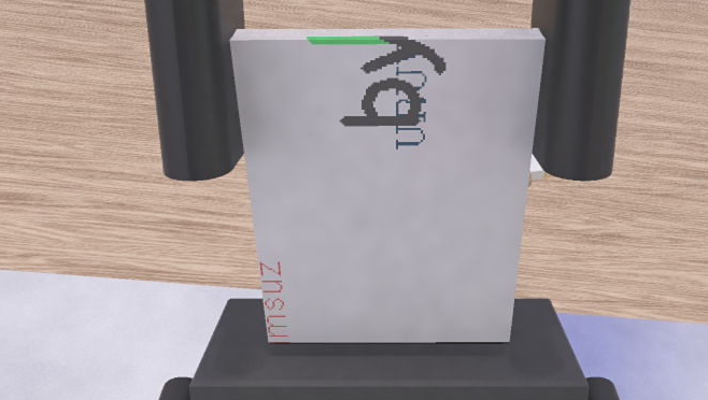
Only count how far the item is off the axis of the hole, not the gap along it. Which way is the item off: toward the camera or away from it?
Toward the camera, 3.4 mm.
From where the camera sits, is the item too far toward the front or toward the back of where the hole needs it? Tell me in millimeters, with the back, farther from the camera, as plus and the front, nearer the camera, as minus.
-3.4 mm
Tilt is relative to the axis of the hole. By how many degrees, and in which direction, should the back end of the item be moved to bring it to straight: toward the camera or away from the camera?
12.1°, away from the camera
